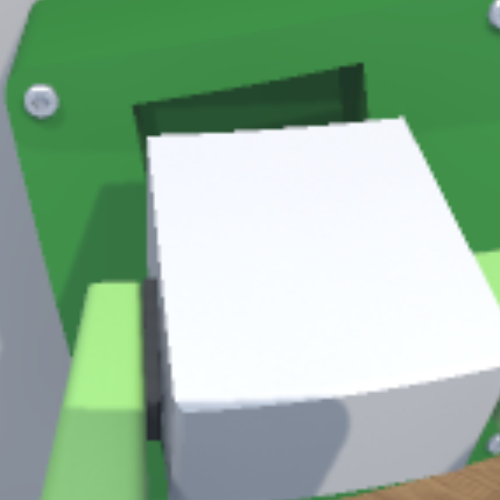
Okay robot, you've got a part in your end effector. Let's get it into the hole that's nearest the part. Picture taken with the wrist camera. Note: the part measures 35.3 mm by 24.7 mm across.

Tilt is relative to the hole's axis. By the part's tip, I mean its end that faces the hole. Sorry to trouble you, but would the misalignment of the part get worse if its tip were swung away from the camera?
No

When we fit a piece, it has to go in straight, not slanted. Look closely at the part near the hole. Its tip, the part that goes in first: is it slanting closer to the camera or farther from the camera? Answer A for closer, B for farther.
A

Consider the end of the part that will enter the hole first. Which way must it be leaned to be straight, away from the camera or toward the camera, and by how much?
Away from the camera, 12°

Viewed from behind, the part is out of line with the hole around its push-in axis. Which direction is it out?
Clockwise

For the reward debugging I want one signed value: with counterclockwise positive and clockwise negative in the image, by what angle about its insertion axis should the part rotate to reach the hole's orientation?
9°
